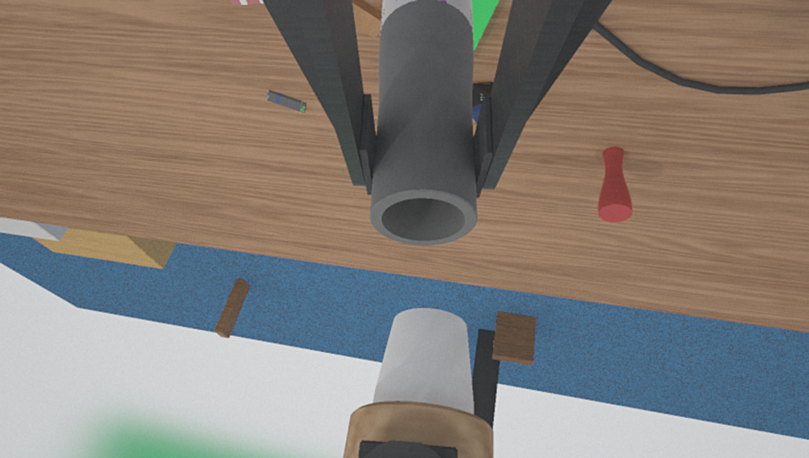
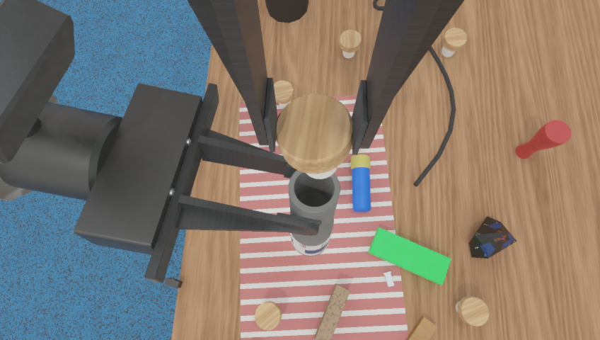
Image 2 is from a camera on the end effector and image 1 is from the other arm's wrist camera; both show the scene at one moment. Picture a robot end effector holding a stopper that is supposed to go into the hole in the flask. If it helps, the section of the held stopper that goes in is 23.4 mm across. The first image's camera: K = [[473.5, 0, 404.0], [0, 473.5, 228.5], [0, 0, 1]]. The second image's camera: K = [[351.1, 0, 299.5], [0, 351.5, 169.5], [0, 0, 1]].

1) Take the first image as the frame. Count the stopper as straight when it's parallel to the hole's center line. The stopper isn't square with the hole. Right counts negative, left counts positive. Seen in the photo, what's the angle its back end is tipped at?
4°

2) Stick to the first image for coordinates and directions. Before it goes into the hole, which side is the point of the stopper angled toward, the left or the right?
It's angled toward the right.

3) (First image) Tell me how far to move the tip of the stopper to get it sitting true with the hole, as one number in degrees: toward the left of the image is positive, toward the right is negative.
4°

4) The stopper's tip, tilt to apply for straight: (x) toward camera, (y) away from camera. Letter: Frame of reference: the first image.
x

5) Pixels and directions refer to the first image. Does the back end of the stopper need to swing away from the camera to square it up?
Yes

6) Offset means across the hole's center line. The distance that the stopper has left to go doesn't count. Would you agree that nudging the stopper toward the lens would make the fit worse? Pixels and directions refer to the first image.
No

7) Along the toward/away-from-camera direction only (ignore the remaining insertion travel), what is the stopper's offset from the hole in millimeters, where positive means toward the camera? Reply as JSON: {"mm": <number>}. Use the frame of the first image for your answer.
{"mm": -1.9}

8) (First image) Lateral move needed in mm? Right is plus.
-2.2 mm
